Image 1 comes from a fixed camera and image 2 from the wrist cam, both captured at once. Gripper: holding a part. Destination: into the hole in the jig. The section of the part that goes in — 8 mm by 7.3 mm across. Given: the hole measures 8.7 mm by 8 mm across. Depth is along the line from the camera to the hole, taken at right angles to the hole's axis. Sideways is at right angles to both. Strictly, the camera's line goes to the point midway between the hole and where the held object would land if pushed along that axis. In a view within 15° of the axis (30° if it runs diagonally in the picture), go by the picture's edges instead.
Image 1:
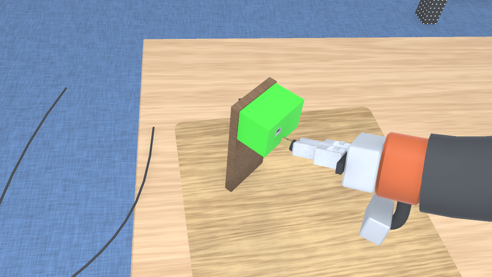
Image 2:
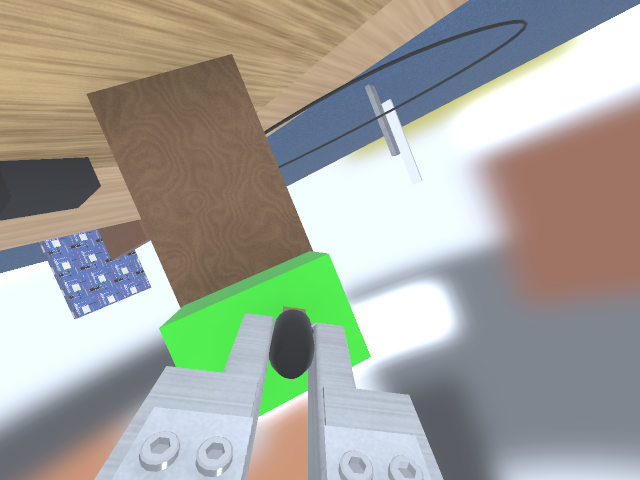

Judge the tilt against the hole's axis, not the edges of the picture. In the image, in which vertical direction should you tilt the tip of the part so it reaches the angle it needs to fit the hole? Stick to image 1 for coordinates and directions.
Up
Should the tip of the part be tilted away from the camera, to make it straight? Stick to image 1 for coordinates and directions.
Yes
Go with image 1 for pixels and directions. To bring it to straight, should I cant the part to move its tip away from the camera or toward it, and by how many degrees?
Tip away from the camera, 5°
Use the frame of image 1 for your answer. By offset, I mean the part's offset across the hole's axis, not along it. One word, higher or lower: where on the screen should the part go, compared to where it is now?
higher
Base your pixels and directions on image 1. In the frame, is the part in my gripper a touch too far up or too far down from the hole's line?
down
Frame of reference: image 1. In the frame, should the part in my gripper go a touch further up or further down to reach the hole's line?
up
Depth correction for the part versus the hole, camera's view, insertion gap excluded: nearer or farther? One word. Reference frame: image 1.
nearer
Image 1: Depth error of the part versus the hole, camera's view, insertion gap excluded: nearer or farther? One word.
farther
